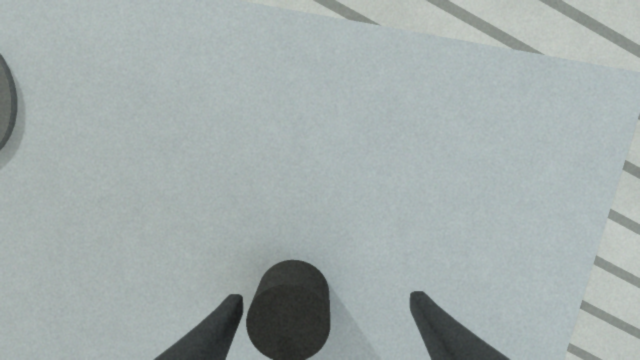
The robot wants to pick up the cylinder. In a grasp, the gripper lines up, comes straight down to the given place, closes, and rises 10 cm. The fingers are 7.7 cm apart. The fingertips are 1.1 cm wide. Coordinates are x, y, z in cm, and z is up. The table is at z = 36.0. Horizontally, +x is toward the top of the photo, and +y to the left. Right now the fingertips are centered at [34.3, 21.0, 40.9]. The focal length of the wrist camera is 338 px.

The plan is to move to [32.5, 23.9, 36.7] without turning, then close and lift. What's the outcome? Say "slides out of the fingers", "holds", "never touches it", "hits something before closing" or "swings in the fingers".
holds
